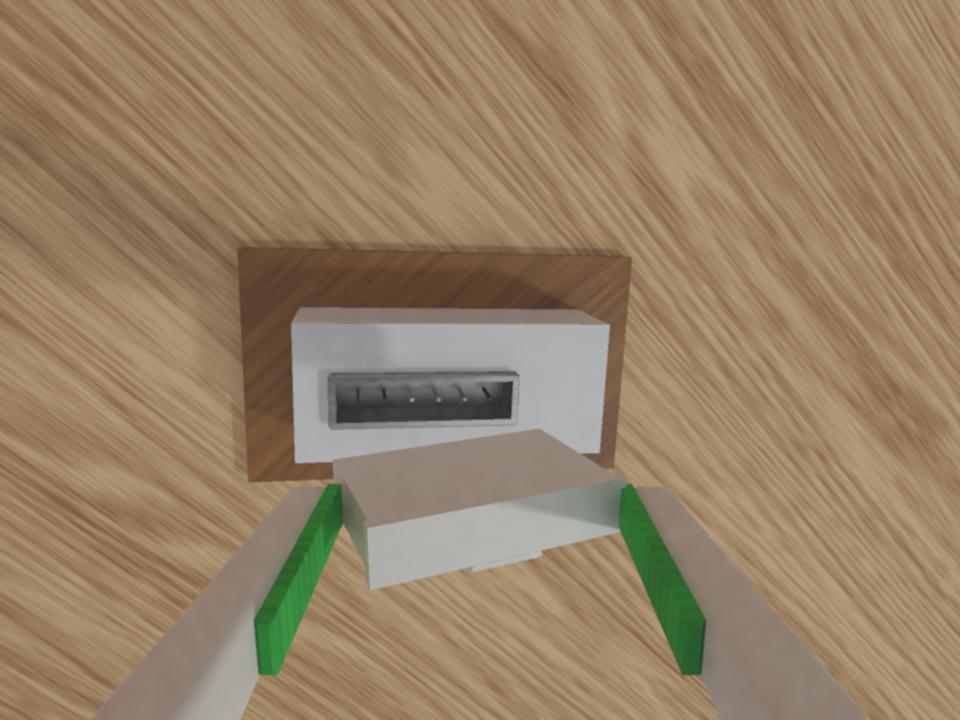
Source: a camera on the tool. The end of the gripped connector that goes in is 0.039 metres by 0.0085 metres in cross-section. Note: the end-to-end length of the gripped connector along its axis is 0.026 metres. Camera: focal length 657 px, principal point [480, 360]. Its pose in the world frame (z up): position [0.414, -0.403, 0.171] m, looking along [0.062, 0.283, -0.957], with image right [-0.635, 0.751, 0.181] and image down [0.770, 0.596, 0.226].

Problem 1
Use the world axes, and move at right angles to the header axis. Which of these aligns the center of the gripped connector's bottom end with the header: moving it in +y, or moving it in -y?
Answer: -y

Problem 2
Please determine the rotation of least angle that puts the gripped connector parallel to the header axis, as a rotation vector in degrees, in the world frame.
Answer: [10, 9, 0]

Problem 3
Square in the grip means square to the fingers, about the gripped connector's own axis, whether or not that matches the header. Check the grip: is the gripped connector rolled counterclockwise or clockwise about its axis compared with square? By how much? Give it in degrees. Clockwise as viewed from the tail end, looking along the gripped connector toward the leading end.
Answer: 0°

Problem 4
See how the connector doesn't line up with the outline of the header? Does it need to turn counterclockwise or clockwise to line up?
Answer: clockwise

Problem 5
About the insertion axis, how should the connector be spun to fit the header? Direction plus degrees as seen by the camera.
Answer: CW 2°

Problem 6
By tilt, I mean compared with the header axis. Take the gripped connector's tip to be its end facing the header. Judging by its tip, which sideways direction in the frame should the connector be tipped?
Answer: Right

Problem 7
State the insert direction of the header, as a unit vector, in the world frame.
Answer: [0.00, 0.00, -1.00]

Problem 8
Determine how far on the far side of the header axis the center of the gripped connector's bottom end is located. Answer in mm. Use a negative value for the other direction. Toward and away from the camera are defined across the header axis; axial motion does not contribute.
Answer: 2.3

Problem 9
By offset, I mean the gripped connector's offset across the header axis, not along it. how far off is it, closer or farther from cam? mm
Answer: farther, 2.3 mm

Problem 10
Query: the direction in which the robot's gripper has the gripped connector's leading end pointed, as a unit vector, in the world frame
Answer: [0.15, -0.17, -0.97]

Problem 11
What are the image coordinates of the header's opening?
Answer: [426, 401]

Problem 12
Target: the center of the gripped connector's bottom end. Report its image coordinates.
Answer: [442, 464]

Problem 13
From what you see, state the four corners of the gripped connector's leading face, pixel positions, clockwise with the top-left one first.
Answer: [332, 458], [539, 427], [538, 469], [334, 506]

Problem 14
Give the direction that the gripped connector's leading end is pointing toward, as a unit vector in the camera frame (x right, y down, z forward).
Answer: [-0.40, -0.21, 0.89]

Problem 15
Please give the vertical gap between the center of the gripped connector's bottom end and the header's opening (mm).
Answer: 30.9

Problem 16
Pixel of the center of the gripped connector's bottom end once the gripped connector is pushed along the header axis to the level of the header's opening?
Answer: [425, 412]
